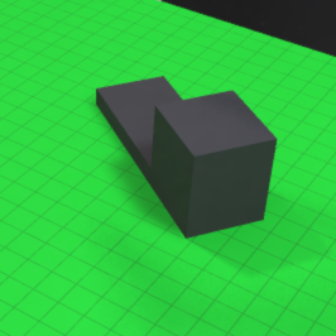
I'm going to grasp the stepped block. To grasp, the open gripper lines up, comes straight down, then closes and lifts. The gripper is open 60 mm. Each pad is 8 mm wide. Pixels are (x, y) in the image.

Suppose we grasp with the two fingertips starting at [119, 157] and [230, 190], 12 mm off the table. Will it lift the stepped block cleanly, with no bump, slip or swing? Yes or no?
No
